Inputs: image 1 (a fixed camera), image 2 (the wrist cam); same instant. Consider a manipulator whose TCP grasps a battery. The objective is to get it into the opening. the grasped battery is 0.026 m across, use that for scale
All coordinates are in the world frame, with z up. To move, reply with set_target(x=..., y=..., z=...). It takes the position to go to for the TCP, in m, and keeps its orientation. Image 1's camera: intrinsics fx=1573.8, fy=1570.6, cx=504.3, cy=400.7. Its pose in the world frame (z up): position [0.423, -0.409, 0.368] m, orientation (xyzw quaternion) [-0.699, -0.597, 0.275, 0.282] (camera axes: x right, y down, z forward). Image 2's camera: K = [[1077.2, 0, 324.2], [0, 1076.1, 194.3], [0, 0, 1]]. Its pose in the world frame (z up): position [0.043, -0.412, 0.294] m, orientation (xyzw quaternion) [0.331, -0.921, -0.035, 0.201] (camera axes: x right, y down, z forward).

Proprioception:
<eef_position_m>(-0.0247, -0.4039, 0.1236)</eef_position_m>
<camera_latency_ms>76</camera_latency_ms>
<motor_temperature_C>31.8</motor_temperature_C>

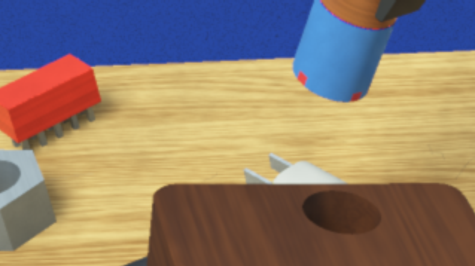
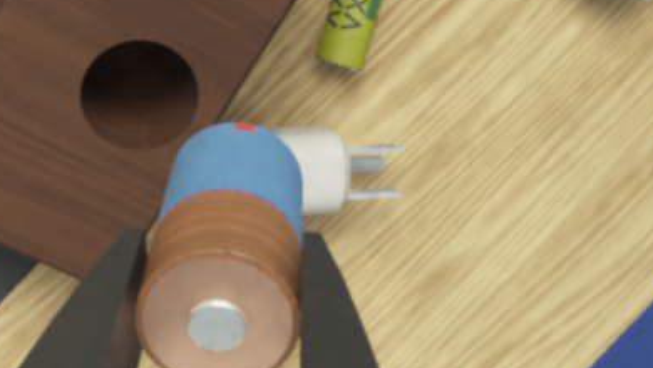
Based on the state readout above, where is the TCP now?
(-0.0247, -0.4039, 0.1236)

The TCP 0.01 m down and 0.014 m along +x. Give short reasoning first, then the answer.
Now at (-0.0247, -0.4039, 0.1236)
Move by (0.0140, 0.0000, -0.0100)
x: -0.0247 + 0.0140 = -0.0107
y: -0.4039 + 0.0000 = -0.4039
z: 0.1236 - 0.0100 = 0.1136
Answer: set_target(x=-0.0107, y=-0.4039, z=0.1136)
